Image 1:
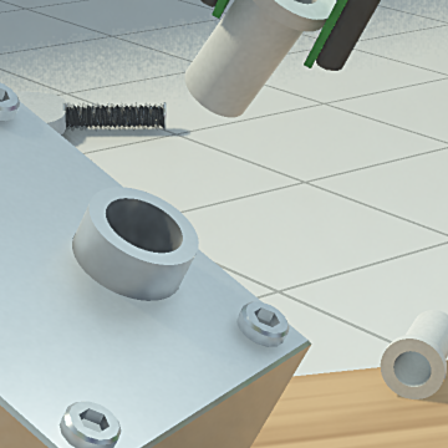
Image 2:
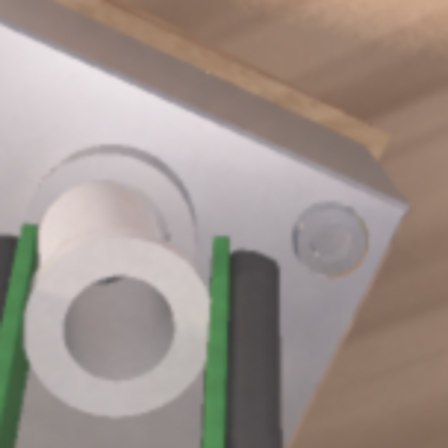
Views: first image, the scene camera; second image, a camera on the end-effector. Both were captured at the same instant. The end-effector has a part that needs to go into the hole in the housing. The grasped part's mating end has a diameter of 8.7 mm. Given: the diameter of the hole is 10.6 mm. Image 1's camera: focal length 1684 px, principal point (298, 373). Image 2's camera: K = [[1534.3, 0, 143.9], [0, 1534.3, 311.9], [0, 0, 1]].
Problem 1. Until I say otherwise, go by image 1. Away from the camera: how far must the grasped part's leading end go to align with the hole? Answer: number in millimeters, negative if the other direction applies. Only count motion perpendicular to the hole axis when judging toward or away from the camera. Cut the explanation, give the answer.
-3.9
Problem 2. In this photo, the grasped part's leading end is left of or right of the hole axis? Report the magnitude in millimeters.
Right, 0.6 mm
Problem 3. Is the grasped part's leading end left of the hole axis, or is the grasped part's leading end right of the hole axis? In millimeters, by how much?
Right, 0.6 mm
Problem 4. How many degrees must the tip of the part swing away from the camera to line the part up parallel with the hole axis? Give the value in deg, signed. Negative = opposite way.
-6
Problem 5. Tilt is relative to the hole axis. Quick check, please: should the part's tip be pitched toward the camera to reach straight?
Yes
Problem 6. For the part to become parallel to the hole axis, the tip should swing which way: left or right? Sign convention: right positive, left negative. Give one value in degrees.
8
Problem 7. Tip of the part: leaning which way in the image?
Left
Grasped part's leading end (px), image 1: (215, 90)
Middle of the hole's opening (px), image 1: (144, 225)
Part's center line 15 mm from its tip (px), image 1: (277, 3)
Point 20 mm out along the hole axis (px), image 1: (205, 100)
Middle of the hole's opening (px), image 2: (107, 241)
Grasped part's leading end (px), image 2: (99, 239)
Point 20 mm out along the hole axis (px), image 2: (90, 293)
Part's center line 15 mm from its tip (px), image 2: (114, 309)
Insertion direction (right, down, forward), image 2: [0.04, -0.24, 0.97]
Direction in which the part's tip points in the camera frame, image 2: [-0.09, -0.34, 0.94]
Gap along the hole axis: 19.7 mm
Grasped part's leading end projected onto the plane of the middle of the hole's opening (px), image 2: (115, 195)
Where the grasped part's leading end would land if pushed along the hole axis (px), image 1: (156, 212)
